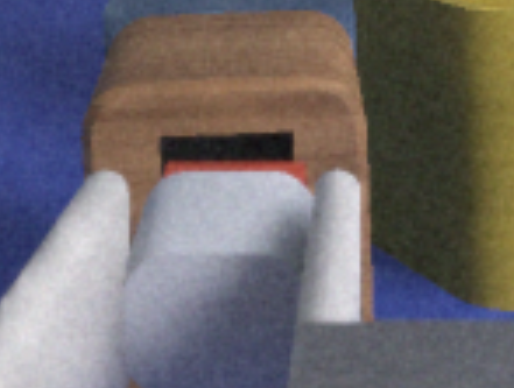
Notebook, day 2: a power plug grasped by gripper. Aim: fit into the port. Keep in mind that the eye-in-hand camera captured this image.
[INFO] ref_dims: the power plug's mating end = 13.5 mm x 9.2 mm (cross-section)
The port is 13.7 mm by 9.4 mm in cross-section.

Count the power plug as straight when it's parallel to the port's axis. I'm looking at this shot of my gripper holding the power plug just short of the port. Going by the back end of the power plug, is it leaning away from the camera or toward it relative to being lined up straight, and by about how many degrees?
Away from the camera, 2°
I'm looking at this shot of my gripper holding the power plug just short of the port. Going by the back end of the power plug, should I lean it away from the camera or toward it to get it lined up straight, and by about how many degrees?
Toward the camera, 2°
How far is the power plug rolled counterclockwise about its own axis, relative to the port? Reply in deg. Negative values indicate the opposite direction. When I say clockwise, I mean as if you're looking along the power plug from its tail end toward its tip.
-2
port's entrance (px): (228, 178)
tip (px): (238, 207)
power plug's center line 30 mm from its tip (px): (216, 318)
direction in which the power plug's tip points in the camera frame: [-0.02, -0.28, 0.96]
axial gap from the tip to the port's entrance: 0.011 m
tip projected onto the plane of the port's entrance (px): (239, 177)
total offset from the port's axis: 0.001 m
